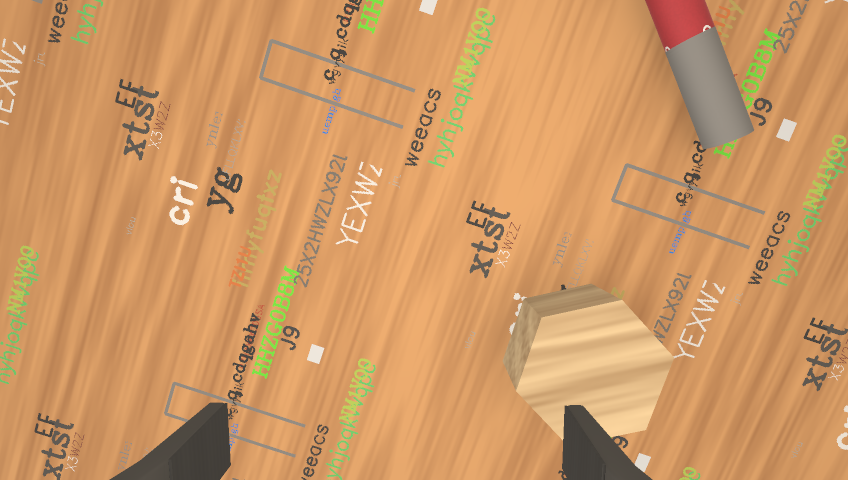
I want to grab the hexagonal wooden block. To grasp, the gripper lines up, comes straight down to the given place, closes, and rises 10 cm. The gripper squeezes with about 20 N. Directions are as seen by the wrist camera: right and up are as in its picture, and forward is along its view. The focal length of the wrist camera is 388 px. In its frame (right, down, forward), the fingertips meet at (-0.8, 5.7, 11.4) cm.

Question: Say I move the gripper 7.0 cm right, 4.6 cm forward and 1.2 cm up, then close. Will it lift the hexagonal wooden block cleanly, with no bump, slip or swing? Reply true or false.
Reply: true
